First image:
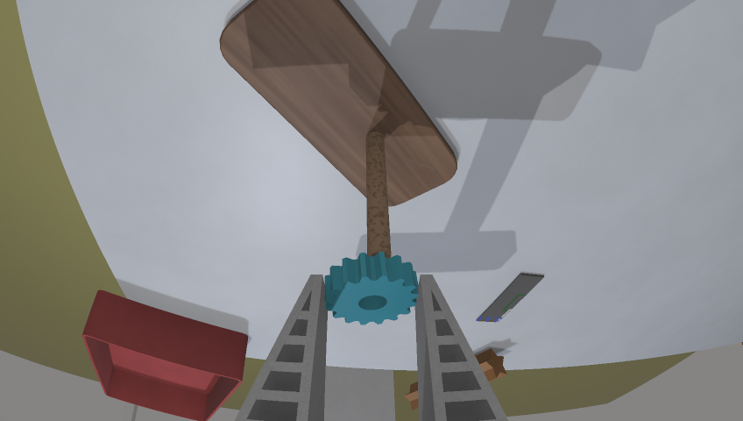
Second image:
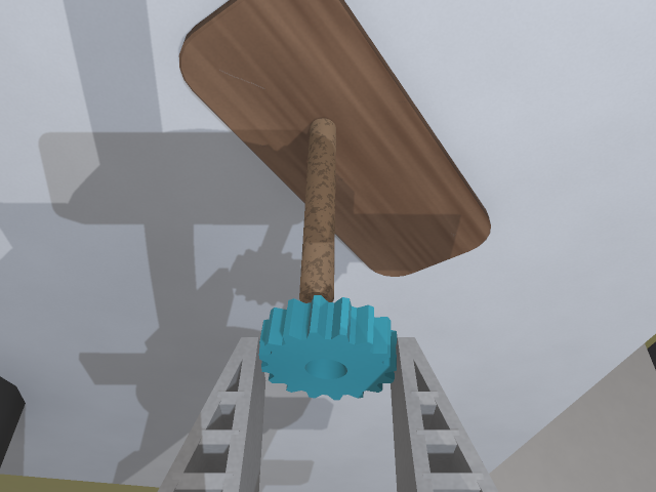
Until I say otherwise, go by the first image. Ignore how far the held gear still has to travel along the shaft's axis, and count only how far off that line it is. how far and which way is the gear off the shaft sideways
2.8 mm left
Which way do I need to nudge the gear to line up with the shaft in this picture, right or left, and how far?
Right, 2.8 mm
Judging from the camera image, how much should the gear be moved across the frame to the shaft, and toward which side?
2.8 mm toward the right
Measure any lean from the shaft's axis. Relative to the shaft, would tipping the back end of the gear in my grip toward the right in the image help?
No
